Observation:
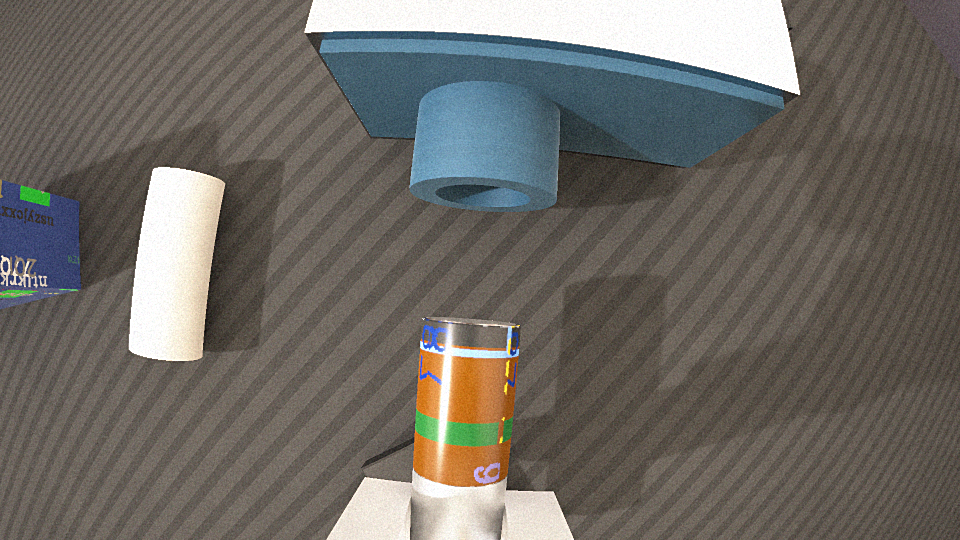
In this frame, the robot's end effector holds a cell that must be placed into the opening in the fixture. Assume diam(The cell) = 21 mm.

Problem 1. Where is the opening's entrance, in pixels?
[482, 196]

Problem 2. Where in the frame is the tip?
[471, 320]

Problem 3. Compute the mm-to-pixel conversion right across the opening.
4.3

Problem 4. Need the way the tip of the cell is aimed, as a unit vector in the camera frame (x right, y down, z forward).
[0.08, -1.00, 0.06]

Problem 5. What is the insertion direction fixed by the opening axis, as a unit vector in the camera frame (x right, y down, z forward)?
[0.08, -1.00, 0.06]

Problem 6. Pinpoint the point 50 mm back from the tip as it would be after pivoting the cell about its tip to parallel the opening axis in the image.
[455, 532]

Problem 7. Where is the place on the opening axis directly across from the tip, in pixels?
[473, 319]

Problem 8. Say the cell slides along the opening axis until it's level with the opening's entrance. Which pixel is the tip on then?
[482, 190]

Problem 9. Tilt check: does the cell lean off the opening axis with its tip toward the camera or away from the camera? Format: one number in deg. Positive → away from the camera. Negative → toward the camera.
0

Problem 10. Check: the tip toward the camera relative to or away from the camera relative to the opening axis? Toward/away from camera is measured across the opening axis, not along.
Toward

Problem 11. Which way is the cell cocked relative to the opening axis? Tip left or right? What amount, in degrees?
0°
